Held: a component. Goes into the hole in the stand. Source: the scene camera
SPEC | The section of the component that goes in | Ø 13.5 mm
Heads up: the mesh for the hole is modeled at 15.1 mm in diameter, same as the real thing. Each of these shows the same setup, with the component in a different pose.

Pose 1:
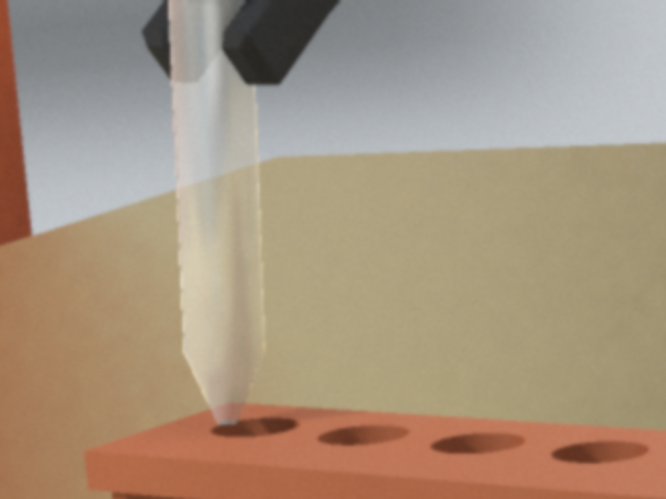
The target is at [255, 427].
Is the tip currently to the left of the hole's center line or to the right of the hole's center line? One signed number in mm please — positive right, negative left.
-5
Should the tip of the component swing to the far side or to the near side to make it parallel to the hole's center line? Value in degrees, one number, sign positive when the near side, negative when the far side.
0

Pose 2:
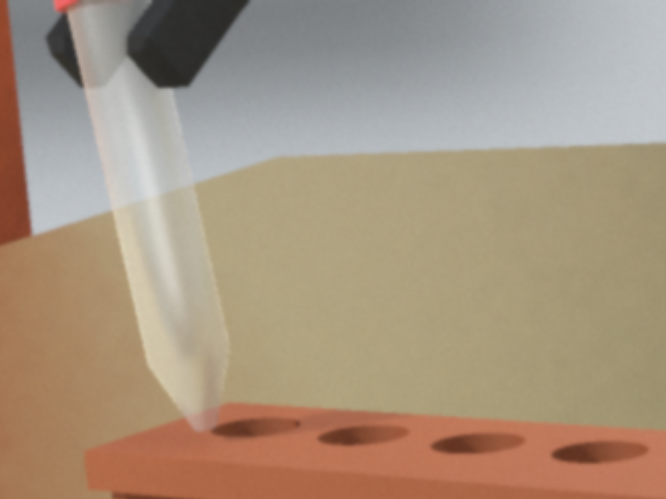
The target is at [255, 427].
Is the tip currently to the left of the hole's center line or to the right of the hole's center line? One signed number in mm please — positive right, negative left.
-8
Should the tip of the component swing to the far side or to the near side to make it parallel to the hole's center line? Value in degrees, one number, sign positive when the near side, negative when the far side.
-9

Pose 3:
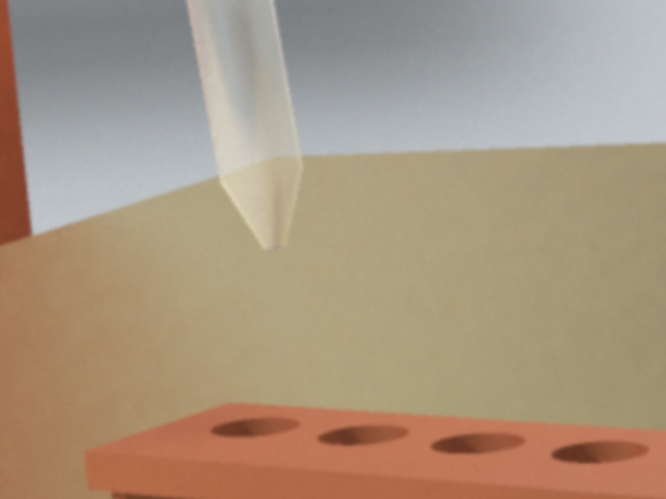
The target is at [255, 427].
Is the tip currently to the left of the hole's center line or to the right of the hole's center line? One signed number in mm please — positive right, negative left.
6
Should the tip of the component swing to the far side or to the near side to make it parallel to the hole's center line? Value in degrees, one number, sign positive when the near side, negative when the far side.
-1

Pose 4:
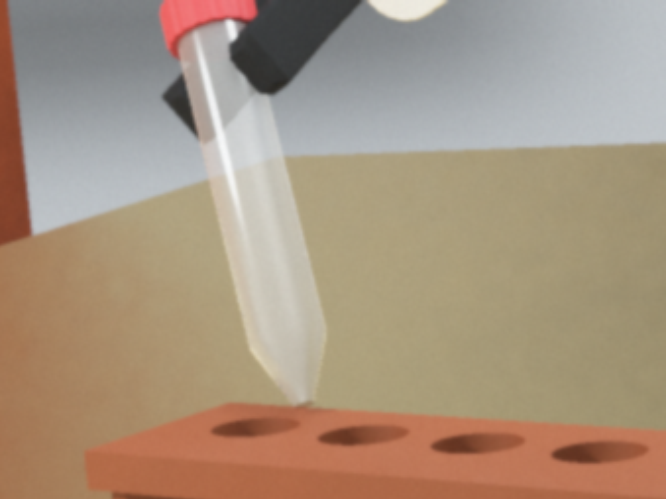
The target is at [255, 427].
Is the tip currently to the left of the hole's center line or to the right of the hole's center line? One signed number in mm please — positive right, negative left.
9
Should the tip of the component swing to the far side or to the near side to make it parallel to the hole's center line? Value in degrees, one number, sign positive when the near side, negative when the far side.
-30

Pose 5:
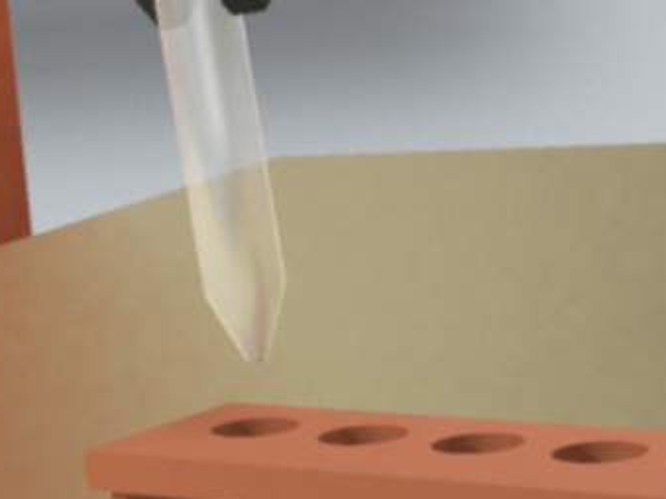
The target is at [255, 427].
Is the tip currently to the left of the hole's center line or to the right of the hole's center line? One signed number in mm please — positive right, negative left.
1
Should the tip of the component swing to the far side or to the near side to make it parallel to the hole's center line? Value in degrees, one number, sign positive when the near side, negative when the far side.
-4
